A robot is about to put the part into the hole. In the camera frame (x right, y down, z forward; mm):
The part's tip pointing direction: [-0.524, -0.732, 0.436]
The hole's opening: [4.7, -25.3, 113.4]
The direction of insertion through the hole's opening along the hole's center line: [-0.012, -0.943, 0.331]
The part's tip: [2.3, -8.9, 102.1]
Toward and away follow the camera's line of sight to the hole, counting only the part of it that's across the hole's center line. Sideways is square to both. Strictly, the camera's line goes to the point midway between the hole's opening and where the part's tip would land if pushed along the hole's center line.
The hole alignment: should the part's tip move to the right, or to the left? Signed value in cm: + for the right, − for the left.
0.24
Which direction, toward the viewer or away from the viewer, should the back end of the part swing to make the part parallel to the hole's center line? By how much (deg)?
Away, 9.9 degrees
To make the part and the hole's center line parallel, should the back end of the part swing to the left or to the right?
Left
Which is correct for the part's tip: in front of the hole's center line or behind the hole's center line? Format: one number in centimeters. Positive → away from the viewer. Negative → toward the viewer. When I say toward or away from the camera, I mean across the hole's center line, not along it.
-0.53
